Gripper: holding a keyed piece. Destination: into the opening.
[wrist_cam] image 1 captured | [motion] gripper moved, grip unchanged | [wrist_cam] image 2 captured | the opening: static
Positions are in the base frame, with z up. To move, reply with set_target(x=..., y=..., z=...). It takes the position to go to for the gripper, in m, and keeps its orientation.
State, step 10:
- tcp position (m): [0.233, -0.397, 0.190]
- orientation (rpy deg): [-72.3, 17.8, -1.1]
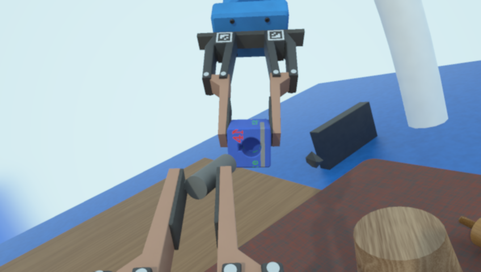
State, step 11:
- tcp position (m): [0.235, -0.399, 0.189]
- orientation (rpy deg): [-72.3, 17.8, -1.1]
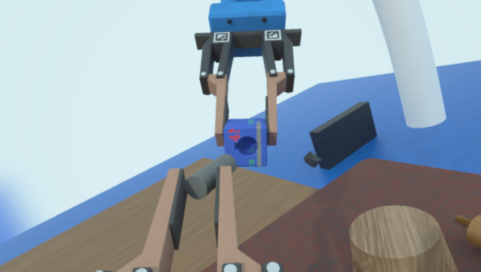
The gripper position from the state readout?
[0.235, -0.399, 0.189]
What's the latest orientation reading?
[-72.3, 17.8, -1.1]
